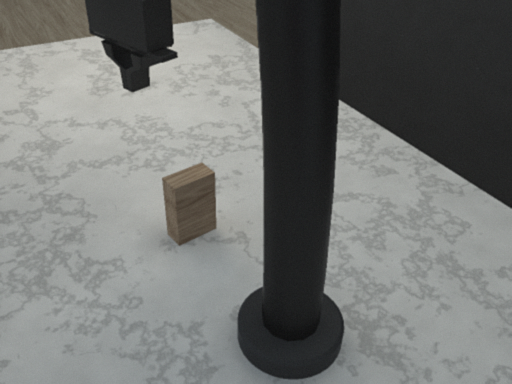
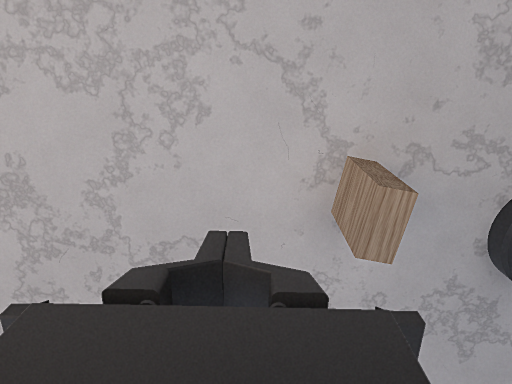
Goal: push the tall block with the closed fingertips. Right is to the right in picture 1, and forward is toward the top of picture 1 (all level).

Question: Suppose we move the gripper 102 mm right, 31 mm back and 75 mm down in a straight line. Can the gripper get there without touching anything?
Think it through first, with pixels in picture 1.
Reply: Path of the gripper's tip: [136, 86] to [234, 166]
Height above the table: 134 mm to 59 mm
Nothing is in the way.
Answer: Yes
